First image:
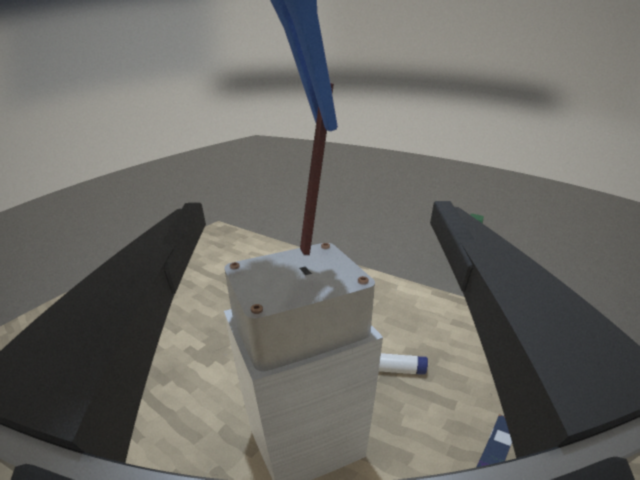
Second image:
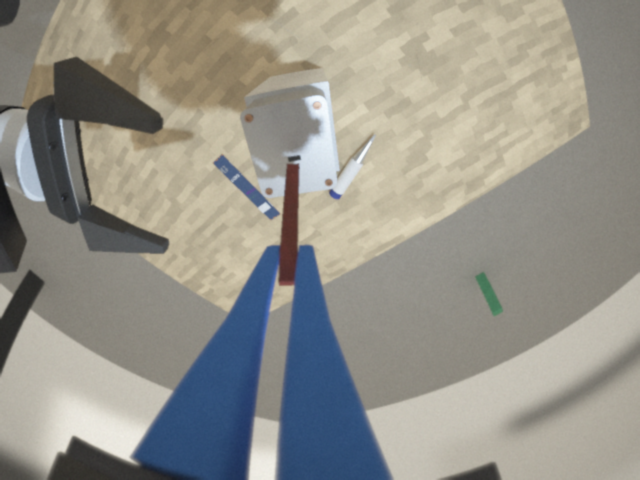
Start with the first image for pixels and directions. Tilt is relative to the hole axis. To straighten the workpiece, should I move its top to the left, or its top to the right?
Top to the left
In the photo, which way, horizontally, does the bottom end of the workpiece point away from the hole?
Left
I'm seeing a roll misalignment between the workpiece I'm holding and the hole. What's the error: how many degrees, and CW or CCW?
8° CW
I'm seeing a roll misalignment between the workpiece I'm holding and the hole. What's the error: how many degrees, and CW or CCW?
8° CW
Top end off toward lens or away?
away
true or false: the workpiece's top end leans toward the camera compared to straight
false
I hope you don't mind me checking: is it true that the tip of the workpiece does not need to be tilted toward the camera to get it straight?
Yes
